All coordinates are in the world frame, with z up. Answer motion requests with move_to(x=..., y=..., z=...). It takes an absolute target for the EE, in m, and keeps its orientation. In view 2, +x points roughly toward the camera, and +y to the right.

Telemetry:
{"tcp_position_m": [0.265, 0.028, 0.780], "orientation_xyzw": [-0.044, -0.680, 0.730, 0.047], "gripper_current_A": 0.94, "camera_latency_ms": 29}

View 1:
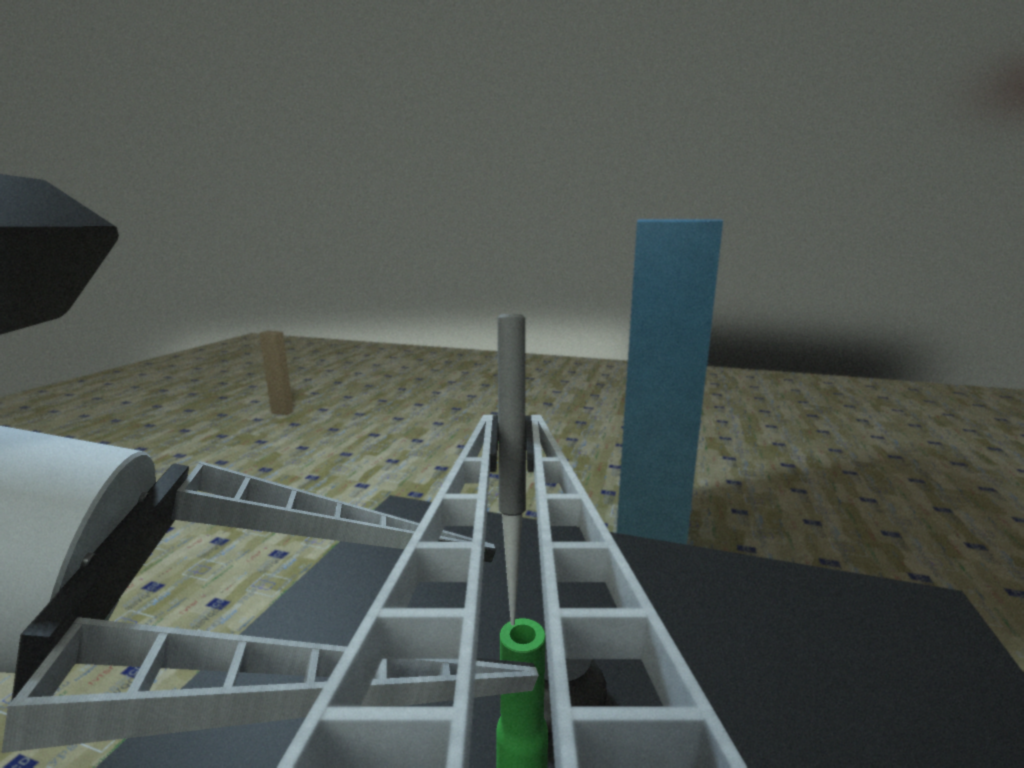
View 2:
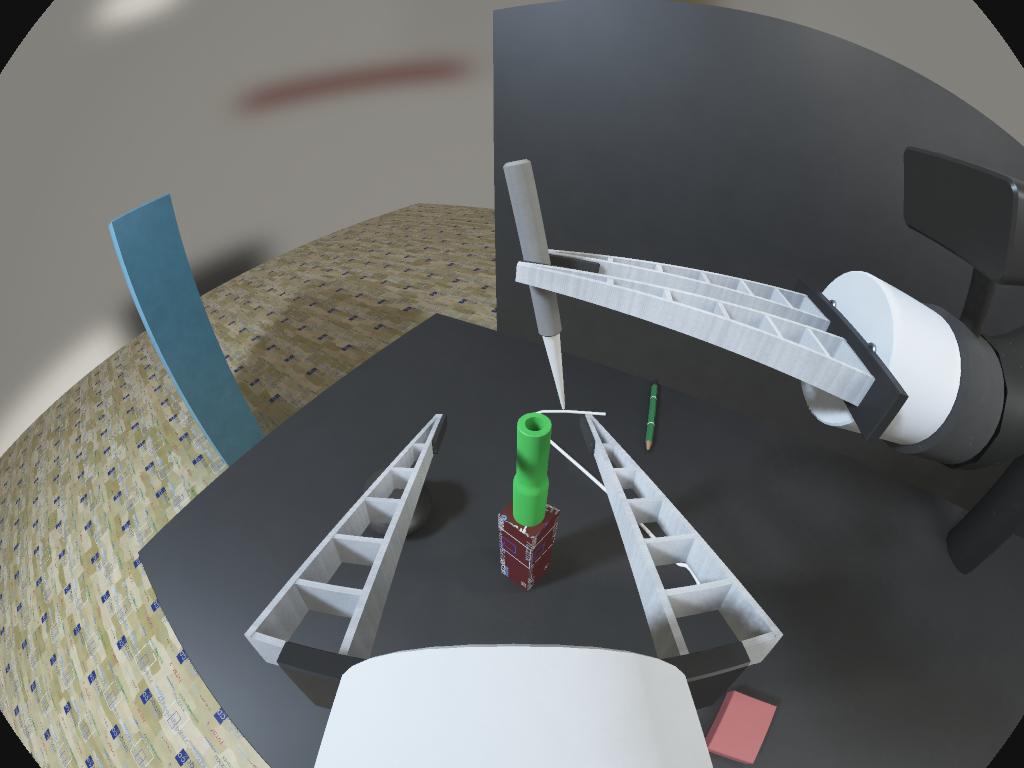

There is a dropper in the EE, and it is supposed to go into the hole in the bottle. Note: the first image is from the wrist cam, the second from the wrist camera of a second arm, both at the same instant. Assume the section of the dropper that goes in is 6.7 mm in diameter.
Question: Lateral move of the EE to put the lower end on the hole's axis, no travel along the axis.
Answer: move_to(x=0.260, y=0.016, z=0.780)
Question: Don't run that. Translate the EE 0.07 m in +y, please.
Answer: move_to(x=0.265, y=0.098, z=0.780)
